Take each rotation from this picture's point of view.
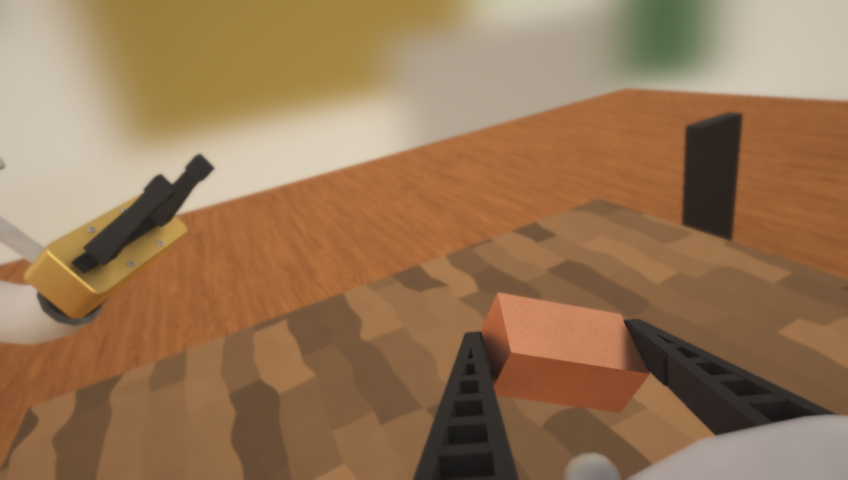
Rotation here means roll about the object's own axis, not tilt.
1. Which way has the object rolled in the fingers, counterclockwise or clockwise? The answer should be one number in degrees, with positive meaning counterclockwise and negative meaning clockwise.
-19
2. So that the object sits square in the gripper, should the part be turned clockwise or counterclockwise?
Counterclockwise
